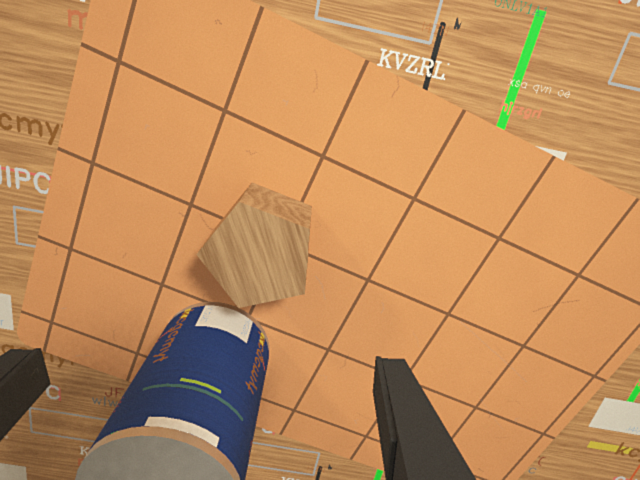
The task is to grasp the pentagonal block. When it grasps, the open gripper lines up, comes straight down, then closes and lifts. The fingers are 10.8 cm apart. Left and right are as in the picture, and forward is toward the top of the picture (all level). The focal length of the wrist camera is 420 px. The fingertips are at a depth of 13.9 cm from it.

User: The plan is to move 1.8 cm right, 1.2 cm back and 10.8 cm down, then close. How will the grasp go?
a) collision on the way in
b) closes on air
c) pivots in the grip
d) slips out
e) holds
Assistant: e

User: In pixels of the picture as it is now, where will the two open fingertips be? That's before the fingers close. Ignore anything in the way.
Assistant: (197, 261) and (384, 266)

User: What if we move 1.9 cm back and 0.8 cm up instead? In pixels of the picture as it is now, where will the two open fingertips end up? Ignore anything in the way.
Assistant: (45, 429) and (373, 437)

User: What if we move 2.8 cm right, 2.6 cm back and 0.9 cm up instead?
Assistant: (130, 447) and (456, 455)
